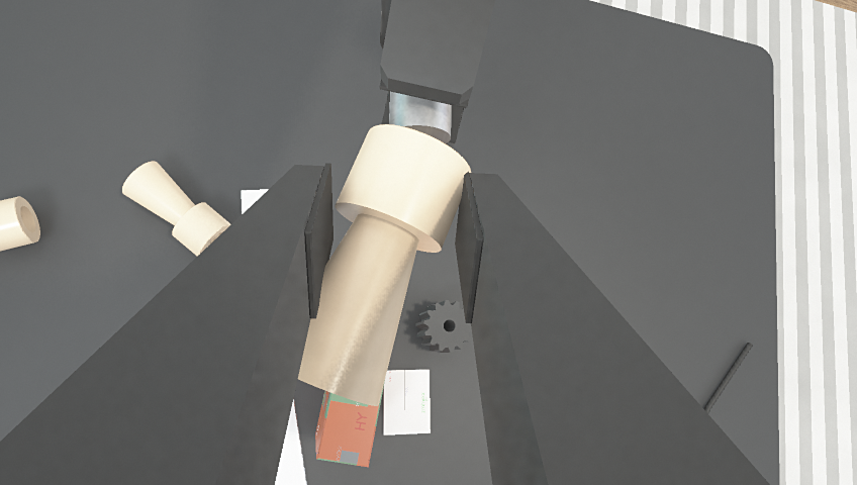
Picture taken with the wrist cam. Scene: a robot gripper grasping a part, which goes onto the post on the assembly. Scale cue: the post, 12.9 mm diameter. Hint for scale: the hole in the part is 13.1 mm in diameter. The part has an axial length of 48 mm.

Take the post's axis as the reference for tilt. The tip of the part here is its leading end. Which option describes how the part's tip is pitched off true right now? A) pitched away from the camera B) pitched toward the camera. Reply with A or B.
A
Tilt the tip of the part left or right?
Left
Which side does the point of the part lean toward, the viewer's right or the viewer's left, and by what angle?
The viewer's right, 20°
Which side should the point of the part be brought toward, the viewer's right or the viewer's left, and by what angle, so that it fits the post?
The viewer's left, 20°
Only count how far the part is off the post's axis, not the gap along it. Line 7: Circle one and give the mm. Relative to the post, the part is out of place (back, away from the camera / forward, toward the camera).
Forward, toward the camera, 2.5 mm
